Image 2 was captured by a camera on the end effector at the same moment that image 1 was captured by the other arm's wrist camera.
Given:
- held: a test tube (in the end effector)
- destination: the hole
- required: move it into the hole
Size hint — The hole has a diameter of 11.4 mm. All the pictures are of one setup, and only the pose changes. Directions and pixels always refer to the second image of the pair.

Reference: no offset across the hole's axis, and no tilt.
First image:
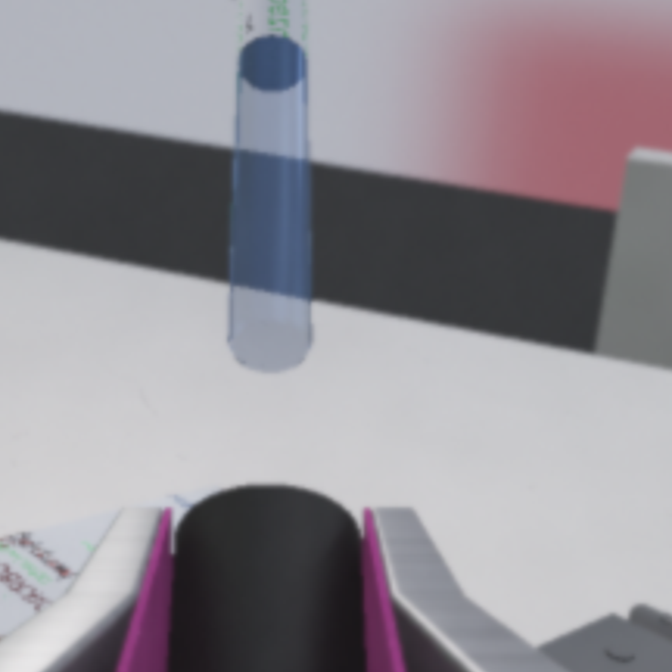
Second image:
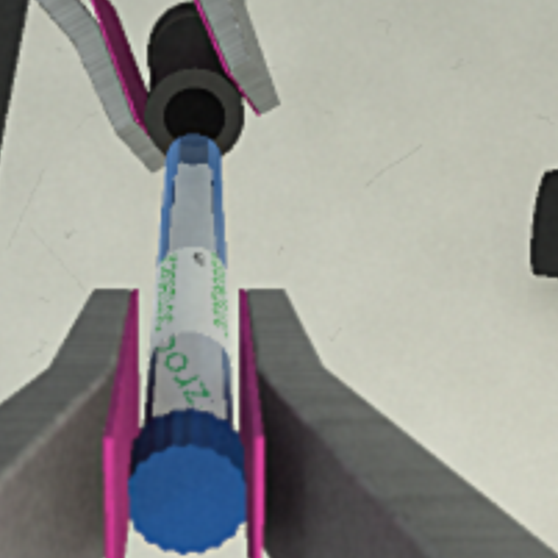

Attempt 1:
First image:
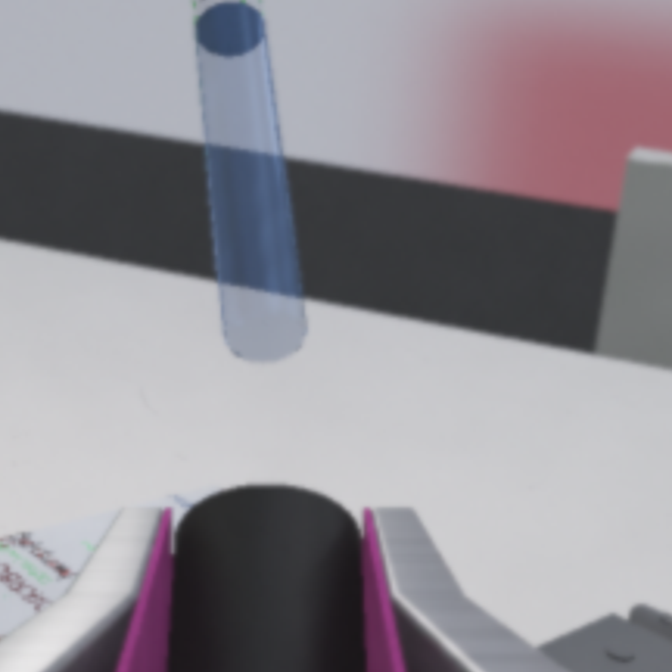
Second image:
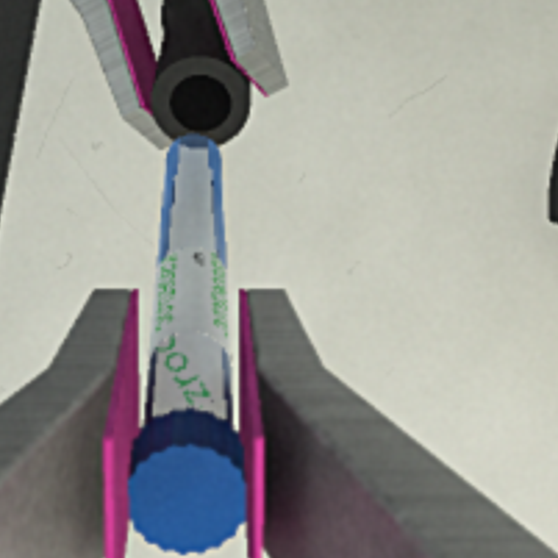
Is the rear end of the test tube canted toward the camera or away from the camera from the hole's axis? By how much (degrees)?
toward, 8°
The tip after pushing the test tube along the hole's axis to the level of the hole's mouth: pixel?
(200, 99)

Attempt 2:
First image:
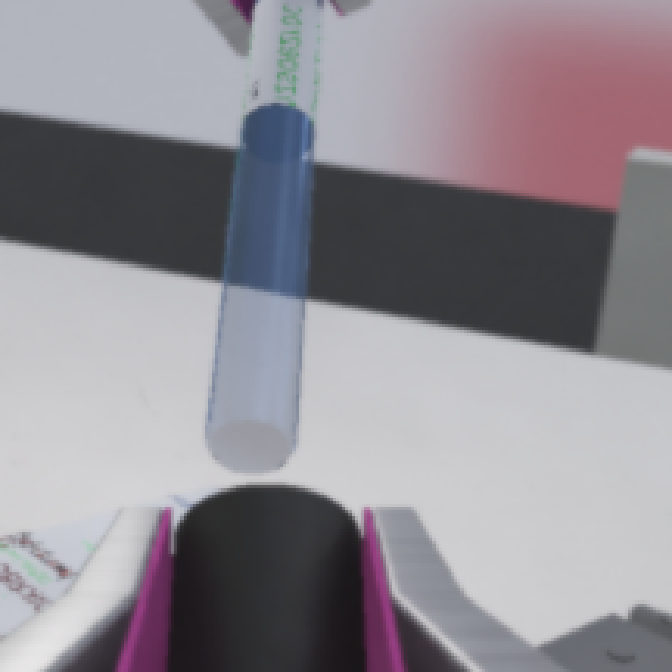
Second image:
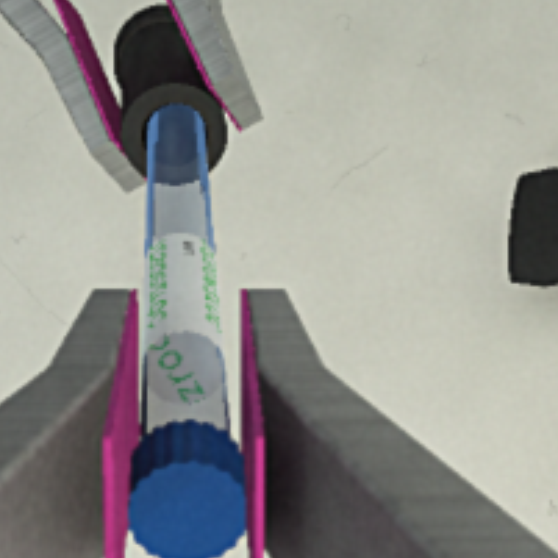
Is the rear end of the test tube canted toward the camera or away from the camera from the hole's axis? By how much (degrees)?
away, 3°
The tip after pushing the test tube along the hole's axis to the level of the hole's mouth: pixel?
(174, 113)

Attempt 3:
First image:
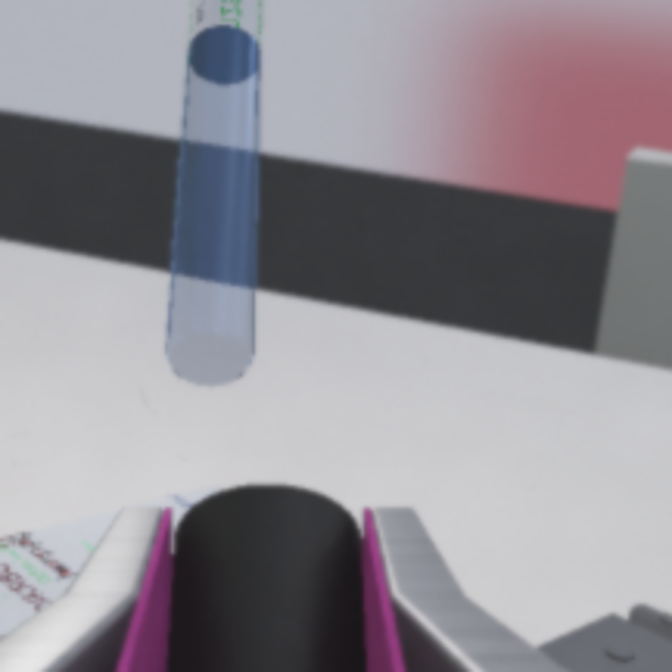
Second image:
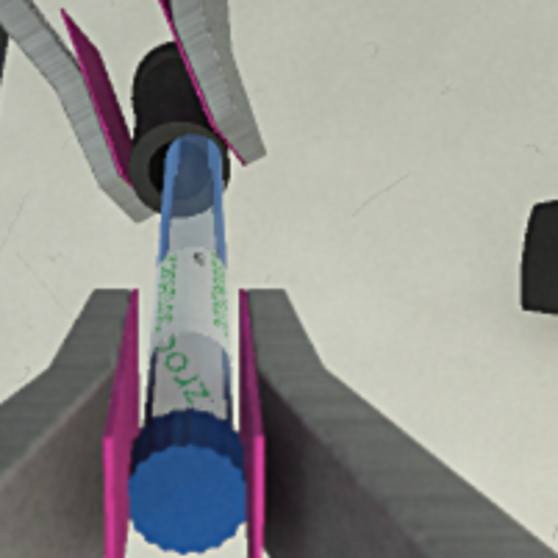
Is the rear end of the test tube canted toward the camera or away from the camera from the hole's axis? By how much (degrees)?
toward, 1°
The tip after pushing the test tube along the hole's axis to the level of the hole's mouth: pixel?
(193, 127)

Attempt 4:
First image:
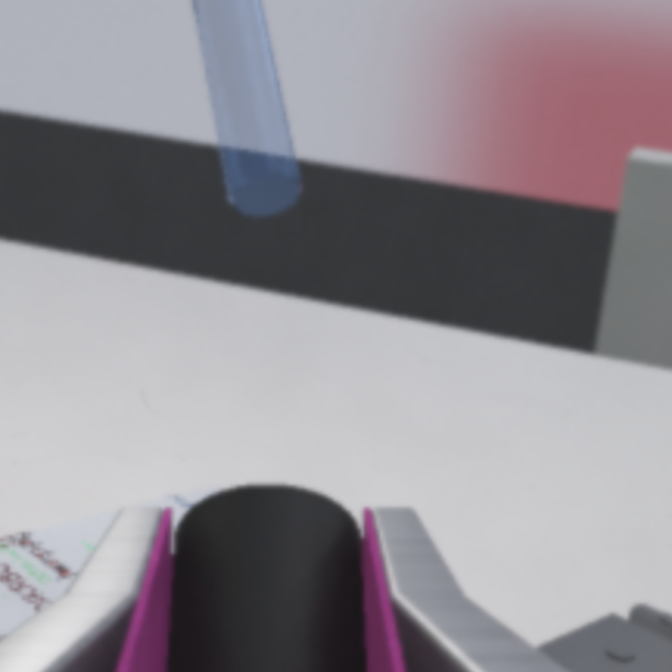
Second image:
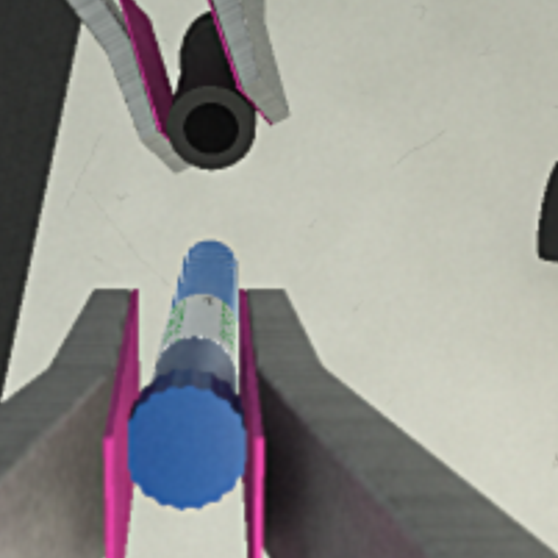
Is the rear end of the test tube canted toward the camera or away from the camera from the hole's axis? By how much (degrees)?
toward, 17°
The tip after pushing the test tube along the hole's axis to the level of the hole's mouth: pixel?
(226, 148)

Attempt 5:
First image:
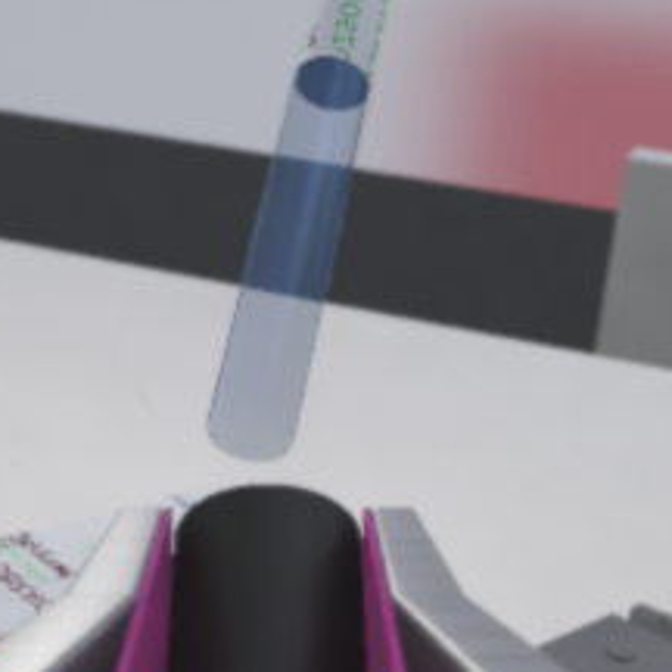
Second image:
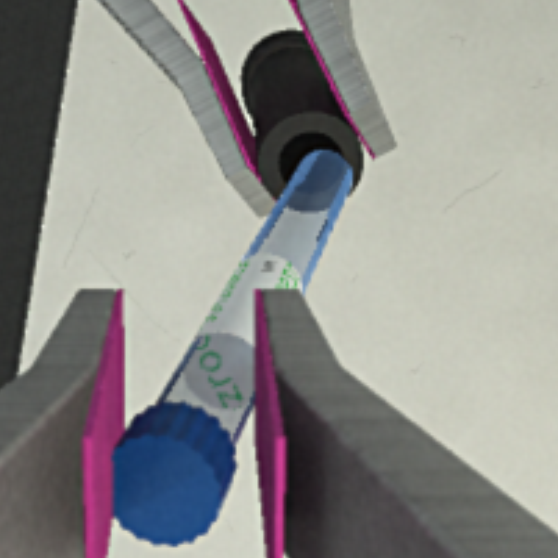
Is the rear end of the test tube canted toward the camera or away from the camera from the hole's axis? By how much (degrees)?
toward, 6°
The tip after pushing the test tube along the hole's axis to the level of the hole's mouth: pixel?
(319, 153)
